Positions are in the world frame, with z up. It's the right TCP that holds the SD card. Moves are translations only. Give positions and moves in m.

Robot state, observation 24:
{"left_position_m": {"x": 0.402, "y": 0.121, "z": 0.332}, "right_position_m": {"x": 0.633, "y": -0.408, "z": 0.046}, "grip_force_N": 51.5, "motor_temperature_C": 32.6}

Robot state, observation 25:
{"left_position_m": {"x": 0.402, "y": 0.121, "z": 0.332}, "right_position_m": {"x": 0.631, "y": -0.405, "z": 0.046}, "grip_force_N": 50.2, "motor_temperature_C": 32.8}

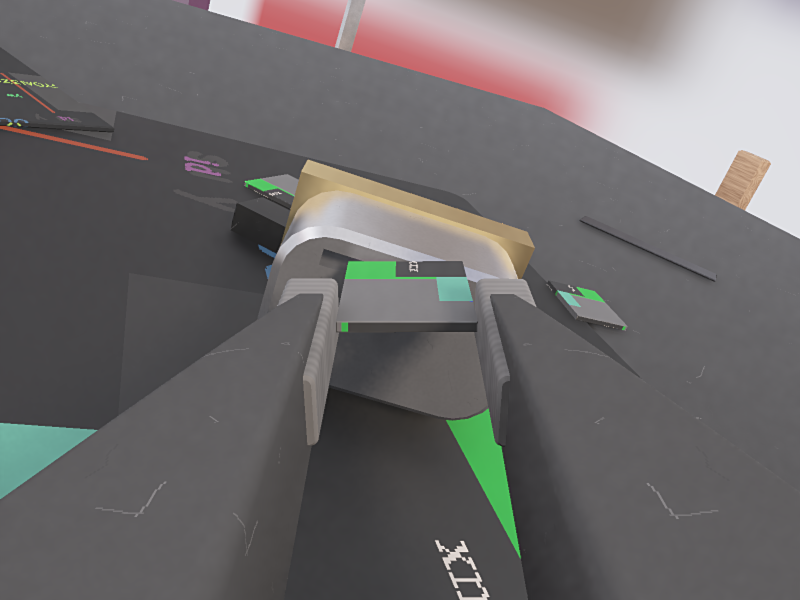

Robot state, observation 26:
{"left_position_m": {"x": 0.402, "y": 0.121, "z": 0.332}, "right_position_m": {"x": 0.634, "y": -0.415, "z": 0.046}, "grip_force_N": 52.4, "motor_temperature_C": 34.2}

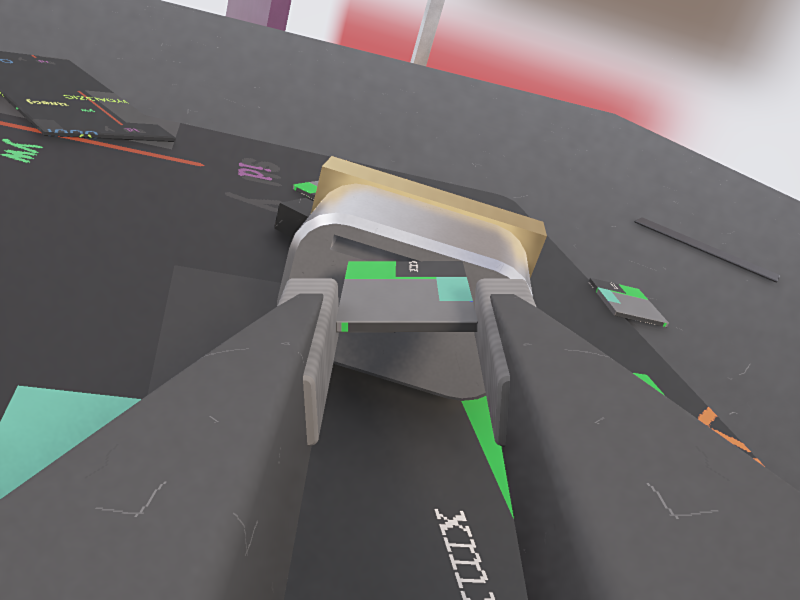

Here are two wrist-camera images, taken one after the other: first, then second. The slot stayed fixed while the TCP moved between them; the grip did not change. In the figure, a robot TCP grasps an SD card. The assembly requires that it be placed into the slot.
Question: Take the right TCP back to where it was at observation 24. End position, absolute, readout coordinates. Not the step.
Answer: {"x": 0.633, "y": -0.408, "z": 0.046}

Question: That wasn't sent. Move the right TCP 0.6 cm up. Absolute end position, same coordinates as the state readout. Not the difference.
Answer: {"x": 0.634, "y": -0.415, "z": 0.052}
